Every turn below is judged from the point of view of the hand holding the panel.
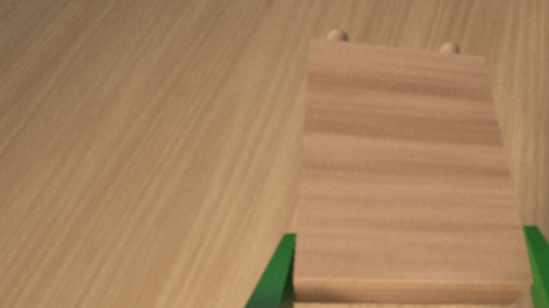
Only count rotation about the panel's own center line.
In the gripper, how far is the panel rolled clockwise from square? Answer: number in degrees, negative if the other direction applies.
12
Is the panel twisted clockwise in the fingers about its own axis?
Yes
